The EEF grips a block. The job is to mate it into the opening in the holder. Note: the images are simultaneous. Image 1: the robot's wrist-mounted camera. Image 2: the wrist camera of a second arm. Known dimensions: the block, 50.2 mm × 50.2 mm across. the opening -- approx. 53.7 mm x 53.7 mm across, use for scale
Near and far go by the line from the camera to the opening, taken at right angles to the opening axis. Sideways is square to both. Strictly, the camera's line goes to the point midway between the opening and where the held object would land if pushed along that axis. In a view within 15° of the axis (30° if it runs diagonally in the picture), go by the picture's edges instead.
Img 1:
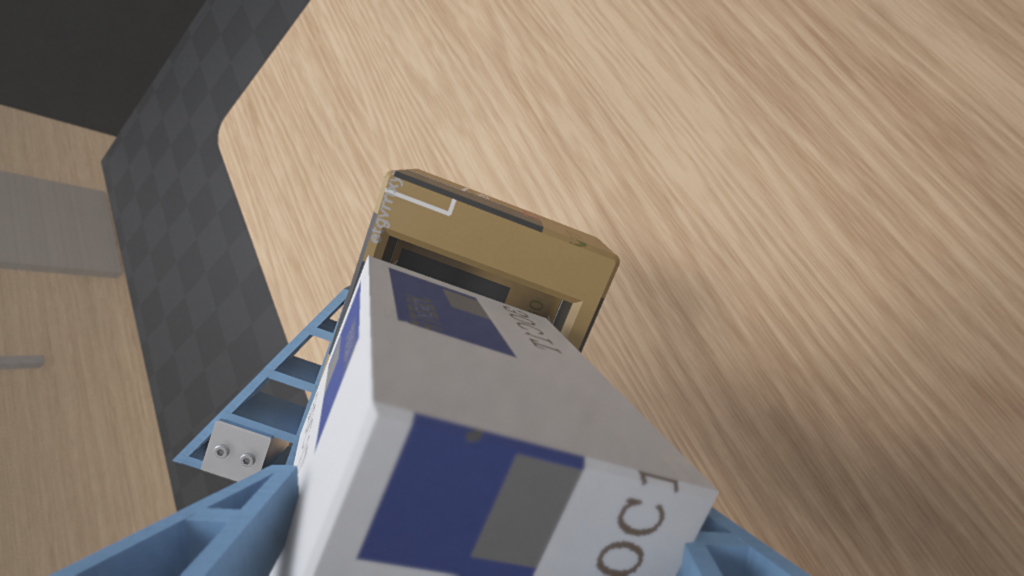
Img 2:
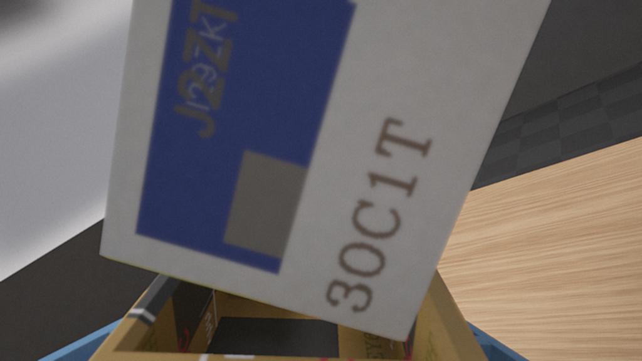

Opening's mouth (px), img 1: [449, 358]
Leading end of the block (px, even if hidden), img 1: [426, 373]
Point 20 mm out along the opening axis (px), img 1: [439, 387]
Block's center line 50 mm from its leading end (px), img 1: [456, 486]
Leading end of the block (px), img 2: [279, 237]
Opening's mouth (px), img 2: [299, 262]
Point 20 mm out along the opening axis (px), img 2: [299, 185]
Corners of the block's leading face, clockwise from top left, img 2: [108, 258], [215, 181], [369, 227], [396, 340]
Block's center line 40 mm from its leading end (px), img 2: [328, 62]
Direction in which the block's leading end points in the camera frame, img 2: [-0.28, 0.93, 0.25]
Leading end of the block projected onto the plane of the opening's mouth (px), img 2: [279, 268]
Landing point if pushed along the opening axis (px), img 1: [431, 362]

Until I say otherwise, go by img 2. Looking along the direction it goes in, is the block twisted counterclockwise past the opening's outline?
No.

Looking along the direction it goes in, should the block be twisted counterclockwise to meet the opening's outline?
Yes.

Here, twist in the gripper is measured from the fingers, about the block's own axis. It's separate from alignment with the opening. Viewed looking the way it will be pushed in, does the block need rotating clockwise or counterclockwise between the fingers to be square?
counterclockwise

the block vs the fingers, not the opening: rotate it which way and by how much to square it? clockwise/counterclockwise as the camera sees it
counterclockwise, 21°

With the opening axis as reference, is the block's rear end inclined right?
Yes

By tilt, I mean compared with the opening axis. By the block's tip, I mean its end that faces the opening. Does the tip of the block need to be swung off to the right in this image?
Yes.

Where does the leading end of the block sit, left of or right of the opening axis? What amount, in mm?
Left, 4.6 mm

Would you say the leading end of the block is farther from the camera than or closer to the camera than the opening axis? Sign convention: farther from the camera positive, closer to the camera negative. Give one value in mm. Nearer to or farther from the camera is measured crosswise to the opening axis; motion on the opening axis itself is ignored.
-2.4

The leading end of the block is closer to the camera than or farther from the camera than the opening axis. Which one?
Closer

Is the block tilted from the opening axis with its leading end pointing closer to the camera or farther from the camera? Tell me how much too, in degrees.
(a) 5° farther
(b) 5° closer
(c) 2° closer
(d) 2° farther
c

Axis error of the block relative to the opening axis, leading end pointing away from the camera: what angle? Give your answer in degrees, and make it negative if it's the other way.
-2

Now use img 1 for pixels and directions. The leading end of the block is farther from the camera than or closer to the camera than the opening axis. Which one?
Farther

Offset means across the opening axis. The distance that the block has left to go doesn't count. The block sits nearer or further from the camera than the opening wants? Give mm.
Further, 2.9 mm.
